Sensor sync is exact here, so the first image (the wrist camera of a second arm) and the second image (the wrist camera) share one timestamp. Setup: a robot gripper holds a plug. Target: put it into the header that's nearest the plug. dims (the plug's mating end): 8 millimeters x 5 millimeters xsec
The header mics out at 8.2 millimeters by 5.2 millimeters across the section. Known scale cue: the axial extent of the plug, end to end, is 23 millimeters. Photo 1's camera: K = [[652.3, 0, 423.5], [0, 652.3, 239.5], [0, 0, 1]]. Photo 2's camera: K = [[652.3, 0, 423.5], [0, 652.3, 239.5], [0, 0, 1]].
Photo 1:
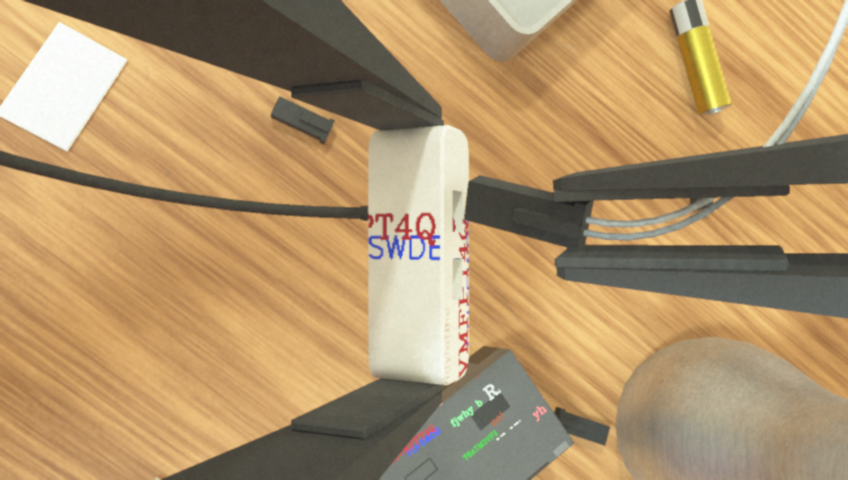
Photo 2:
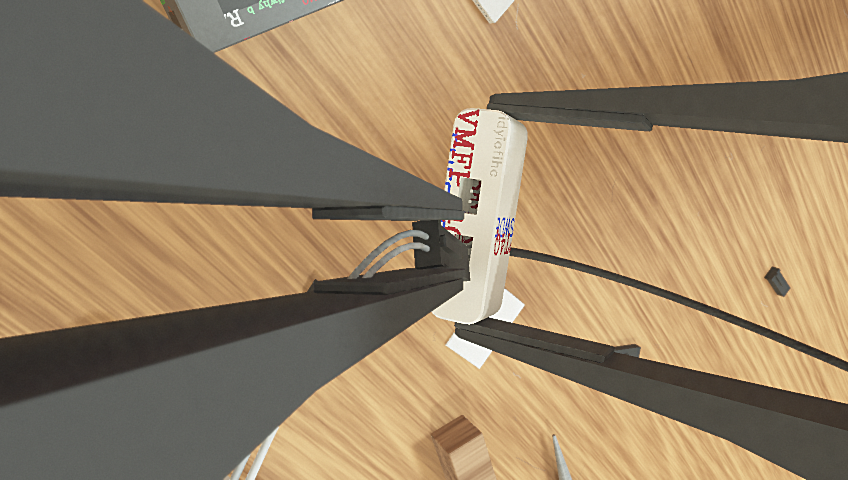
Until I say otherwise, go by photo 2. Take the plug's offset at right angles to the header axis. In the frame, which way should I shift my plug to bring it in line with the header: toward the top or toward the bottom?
top
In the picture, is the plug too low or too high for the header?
It's too low in the picture.
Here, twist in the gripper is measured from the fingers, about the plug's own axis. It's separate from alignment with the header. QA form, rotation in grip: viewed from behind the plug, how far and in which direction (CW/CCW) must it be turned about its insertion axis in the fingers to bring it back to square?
8.1° CW
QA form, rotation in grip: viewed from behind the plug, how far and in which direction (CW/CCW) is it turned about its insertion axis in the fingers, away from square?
8.1° CCW
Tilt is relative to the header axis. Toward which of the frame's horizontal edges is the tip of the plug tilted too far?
Toward the bottom edge
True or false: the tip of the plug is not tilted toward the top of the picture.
True
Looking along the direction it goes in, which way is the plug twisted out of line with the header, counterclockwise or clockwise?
It's twisted 18.4° counterclockwise out of line.
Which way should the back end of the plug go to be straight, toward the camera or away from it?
Away from the camera, by 5.2°.
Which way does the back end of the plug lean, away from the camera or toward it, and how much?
Toward the camera, 5.2 degrees.
